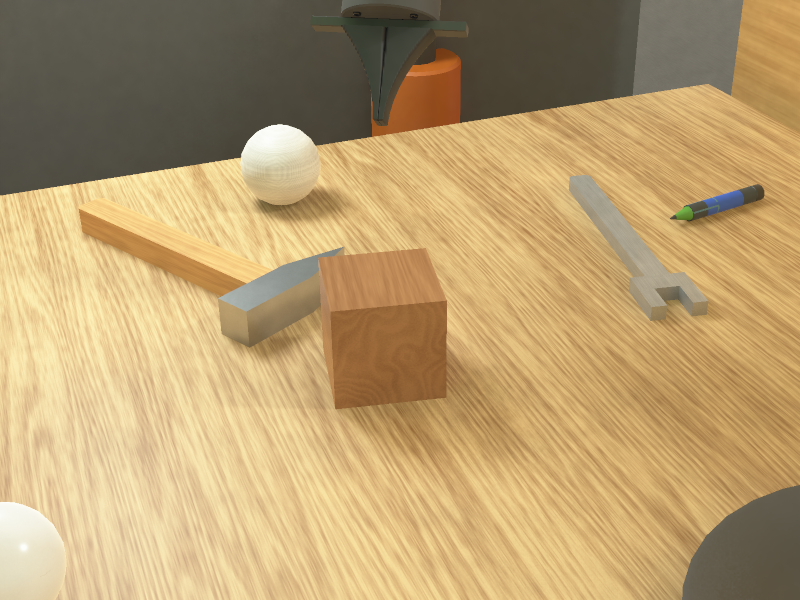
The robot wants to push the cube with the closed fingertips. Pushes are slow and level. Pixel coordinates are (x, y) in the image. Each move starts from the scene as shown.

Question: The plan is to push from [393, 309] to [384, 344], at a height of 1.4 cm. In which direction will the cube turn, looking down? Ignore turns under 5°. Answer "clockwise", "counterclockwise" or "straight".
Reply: straight

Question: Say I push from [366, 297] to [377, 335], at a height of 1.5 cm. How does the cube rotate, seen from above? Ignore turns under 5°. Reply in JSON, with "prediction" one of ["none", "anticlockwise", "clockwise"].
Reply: {"prediction": "none"}

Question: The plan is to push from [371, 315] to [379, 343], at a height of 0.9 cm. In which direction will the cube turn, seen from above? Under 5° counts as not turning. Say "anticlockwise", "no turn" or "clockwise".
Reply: no turn
